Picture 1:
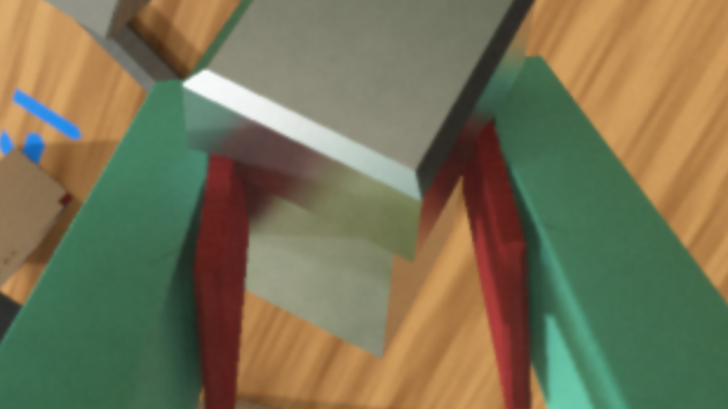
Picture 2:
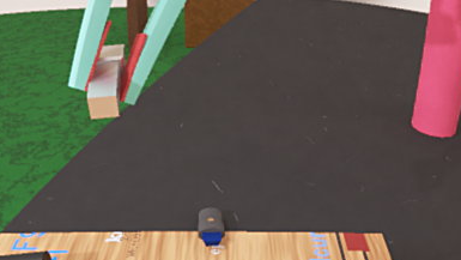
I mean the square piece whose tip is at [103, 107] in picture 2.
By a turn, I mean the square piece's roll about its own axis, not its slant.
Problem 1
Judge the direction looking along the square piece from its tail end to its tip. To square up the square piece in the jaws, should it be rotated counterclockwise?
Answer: yes
